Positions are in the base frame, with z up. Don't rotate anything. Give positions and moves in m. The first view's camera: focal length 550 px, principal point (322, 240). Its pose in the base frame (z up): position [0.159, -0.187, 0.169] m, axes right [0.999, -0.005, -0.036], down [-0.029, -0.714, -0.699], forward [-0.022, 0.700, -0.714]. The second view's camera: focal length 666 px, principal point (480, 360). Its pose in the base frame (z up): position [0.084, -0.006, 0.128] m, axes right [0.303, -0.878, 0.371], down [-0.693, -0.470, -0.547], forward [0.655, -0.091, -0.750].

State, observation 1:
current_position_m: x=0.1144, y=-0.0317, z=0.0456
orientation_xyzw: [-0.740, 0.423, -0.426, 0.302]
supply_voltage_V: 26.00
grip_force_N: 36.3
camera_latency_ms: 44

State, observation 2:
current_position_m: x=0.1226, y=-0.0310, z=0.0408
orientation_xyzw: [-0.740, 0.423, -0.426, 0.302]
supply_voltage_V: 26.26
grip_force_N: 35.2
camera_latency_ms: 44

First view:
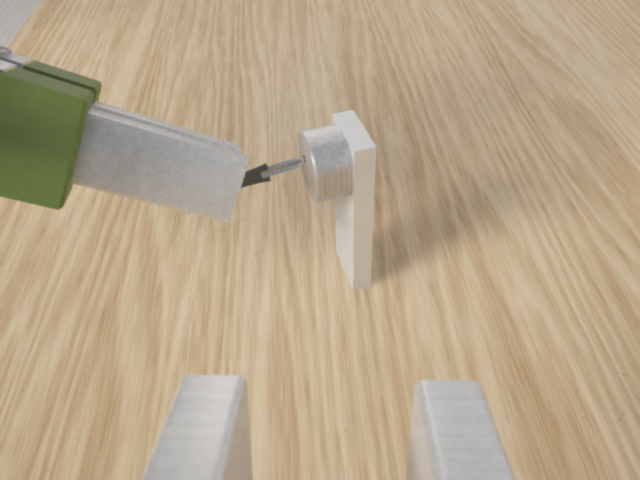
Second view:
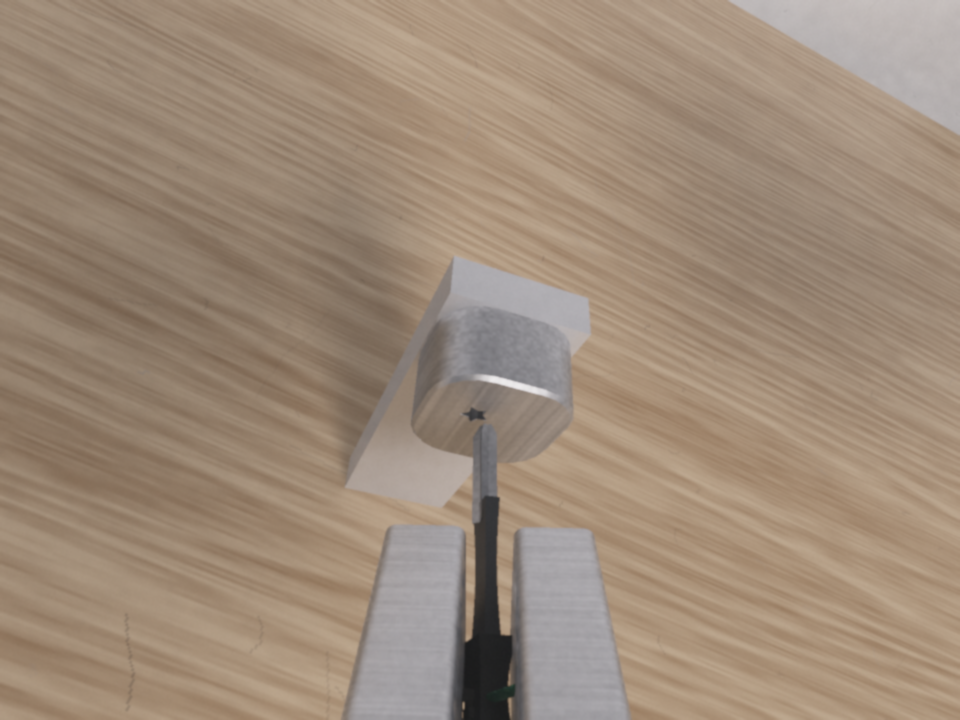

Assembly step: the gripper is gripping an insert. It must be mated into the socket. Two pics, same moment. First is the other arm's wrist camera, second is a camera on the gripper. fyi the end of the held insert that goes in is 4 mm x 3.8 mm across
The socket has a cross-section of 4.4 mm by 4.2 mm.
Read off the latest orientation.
[-0.740, 0.423, -0.426, 0.302]
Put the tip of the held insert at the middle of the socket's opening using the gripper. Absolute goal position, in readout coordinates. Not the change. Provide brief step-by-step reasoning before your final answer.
Now at x=0.1226, y=-0.0310, z=0.0408
Move by x=0.0010, y=0.0023, z=-0.0001
x: 0.1226 + 0.0010 = 0.1236
y: -0.0310 + 0.0023 = -0.0287
z: 0.0408 - 0.0001 = 0.0407
=> x=0.1236, y=-0.0287, z=0.0407
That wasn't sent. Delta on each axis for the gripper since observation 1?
x=0.0082, y=0.0007, z=-0.0048
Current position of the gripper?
x=0.1226, y=-0.0310, z=0.0408
